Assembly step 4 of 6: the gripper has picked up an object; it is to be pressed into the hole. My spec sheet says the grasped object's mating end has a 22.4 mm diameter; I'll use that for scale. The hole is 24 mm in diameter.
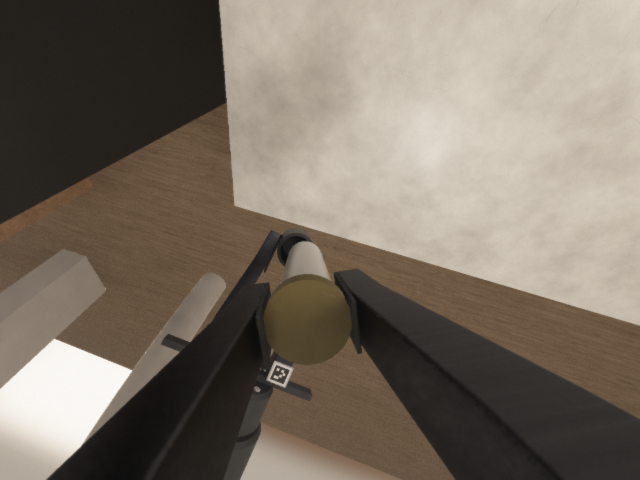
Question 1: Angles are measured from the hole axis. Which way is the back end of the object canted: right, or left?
It's canted left.
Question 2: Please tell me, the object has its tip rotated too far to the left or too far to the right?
Too far to the right.
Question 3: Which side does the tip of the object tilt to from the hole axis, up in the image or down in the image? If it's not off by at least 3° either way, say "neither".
neither
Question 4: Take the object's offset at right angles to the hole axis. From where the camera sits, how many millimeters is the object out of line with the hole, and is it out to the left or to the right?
5 mm, to the right
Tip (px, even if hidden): x=305, y=257
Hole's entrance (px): x=296, y=251
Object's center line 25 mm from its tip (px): x=305, y=266
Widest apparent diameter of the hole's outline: 32 px
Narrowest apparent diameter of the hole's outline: 31 px
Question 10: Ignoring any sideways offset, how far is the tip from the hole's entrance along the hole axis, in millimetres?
Unclear from nearly end-on: roughly 15 to 37 mm. A side view would settle it.
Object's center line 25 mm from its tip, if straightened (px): x=307, y=265
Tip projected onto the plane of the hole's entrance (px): x=303, y=251
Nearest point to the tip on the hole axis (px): x=296, y=257
